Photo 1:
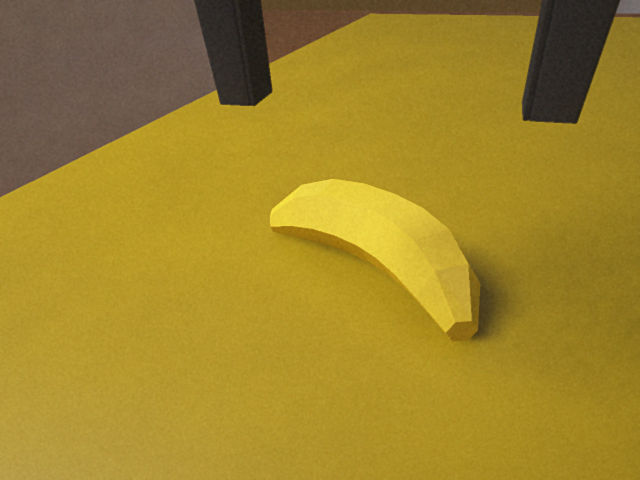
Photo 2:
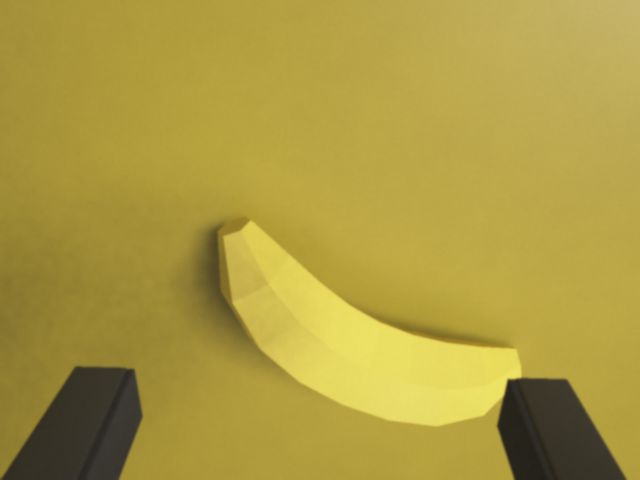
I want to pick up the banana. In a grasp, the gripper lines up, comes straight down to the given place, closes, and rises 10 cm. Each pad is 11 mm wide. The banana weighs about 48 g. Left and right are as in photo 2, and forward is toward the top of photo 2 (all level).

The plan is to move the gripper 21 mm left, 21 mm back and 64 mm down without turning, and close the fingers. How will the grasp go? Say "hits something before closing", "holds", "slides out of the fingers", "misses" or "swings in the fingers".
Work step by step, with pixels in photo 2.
Open fingertips: (139, 288) and (356, 294)
Their height above the table: 20 mm
Way in: clear.
The fingers overlap it by 5 mm from their tips.
They meet a corner or a slope.
That's too steep for friction to hold.
Answer: slides out of the fingers

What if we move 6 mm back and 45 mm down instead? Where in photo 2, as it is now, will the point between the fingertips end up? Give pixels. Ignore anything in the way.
(323, 282)

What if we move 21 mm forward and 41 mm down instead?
(323, 188)

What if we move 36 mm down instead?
(322, 282)
